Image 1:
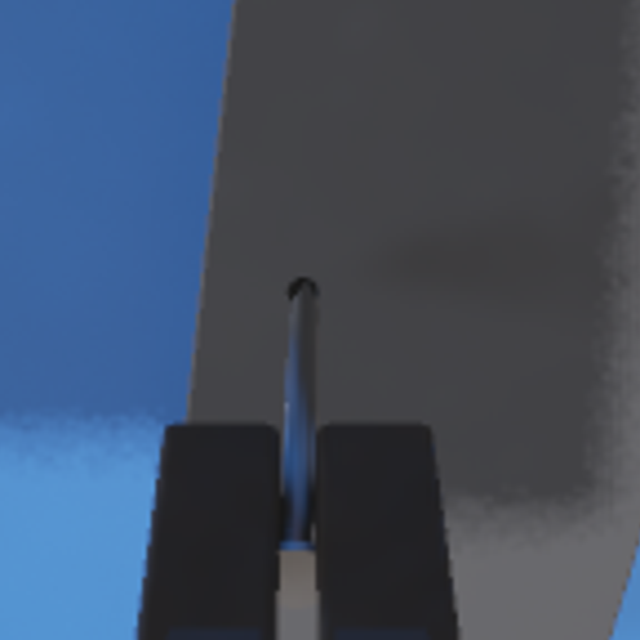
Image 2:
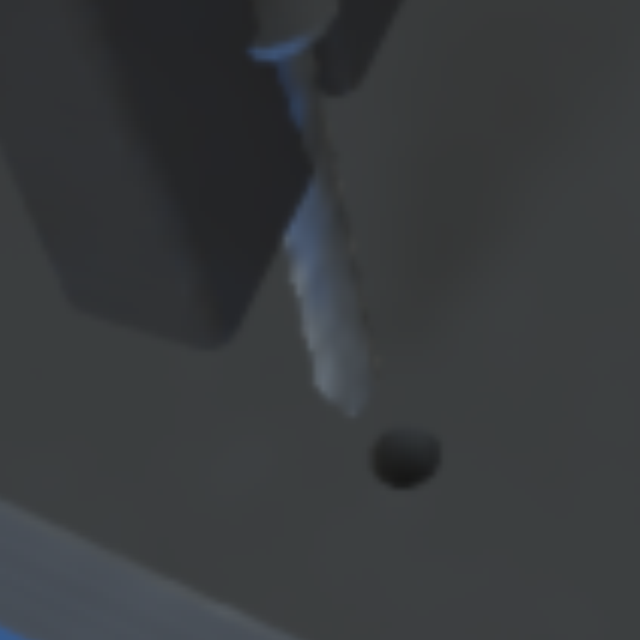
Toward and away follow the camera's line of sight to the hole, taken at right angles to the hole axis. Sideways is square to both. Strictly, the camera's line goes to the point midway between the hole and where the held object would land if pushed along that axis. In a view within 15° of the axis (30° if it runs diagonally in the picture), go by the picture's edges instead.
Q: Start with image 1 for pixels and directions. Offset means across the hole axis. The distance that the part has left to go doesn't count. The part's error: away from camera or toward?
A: Toward the camera.
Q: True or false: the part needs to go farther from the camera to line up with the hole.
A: True
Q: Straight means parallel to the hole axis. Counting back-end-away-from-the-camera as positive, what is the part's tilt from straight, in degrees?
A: 6 degrees
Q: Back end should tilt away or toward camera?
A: toward
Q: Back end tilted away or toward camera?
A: away
